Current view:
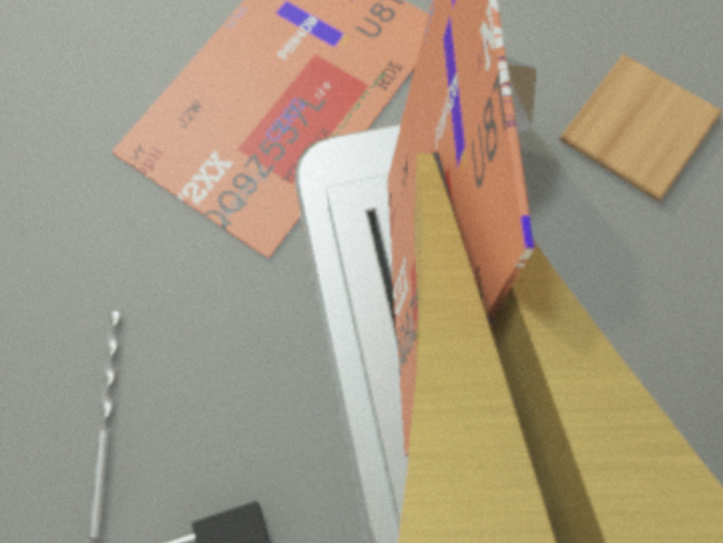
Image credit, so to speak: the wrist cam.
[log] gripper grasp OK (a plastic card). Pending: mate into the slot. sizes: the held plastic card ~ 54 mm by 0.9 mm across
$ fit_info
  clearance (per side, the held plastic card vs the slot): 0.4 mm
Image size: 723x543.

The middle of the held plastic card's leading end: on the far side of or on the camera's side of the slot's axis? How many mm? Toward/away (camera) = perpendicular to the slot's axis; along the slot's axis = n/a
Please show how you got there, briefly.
Bottom at (397, 308), slot at (402, 339)
Gap along the axis ≈ 7.2 mm
Pushed straight in, it lands at (396, 319)
Its miss has a component of 19.5 px away from the camera
Scale that way ≈ 5.1 px/mm
Offset = 19.5 / 5.1 = 3.8 mm
=> Far side, 3.8 mm
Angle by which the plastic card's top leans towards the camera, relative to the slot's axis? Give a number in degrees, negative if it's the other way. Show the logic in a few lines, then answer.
If it were straight, the plastic card would be seen about 17° from end-on
It's seen about 23° from end-on
Its top leans 23 - 17 = 6° away from the camera, so its bottom points towards the camera
=> -6
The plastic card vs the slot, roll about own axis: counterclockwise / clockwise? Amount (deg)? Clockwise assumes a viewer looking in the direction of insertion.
Clockwise, 10°
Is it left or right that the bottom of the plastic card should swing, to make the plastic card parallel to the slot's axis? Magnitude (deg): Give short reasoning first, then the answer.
Bottom at (397, 308)
50 mm back along its center line: (442, 180)
If it were straight, that would be at (404, 203)
The difference has a component of 36.7 px right
At about 7.1 px/mm, that's 36.7 / 7.1 = 5.2 mm
Its top leans asin(5.2 / 50) = 6° that way, so its bottom points left
=> Right, 6°
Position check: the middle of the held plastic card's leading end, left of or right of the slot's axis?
Left
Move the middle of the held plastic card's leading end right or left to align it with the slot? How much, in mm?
Right, 1.4 mm
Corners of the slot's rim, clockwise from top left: (367, 213), (375, 211), (441, 484), (432, 486)
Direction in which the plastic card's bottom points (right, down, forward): [-0.04, 0.52, 0.85]
